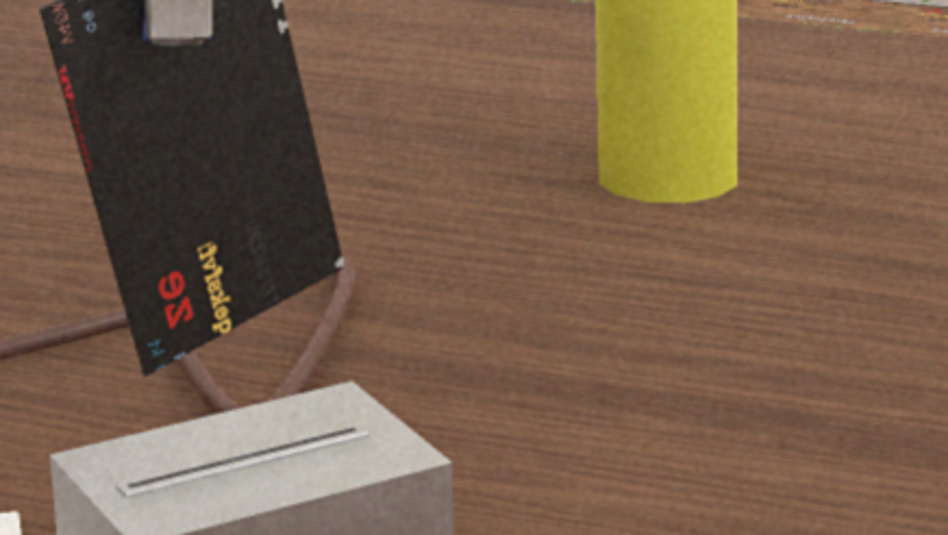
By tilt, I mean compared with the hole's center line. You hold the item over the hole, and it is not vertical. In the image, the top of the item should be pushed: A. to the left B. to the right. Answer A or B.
B
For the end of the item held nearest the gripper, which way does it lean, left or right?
left
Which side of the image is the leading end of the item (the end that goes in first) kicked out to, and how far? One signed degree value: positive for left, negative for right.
-10°
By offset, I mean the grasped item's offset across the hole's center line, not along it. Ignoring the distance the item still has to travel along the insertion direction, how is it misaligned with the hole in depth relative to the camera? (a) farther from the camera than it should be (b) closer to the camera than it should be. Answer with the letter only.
b
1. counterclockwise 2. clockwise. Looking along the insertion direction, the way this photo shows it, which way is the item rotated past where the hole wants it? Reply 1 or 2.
1
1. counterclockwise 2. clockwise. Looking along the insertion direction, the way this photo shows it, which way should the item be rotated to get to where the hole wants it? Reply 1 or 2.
2
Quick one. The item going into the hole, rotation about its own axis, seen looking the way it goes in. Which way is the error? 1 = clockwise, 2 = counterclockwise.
2
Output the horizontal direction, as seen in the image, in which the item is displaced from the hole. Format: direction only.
right
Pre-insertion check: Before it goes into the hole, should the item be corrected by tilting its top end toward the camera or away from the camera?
Its top end should be tilted 6° away from the camera.
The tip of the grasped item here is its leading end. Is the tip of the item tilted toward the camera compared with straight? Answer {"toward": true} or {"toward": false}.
{"toward": false}
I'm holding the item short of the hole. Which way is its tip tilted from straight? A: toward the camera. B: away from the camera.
B
